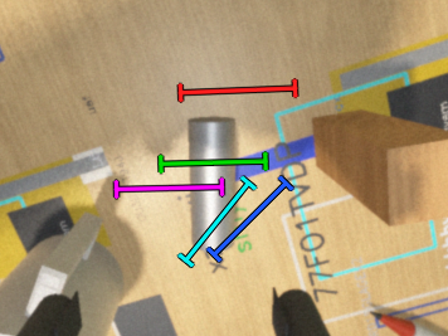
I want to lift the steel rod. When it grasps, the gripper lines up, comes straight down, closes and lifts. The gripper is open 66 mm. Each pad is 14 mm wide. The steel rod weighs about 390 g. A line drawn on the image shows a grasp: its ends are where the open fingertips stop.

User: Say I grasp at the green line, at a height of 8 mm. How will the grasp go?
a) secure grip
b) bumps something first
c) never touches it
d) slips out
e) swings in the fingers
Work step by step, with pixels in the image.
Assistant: Open fingertips: (160, 164) and (265, 161)
Way in: clear.
The fingers overlap it by 20 mm from their tips.
Width at the pads: 27 mm
Once gripped, the pads press on it head-on.
Weight: about 390 g
Center of mass: (212, 183), 12 mm horizontally from the middle of where it's gripped
The pads can hold that.
Answer: a
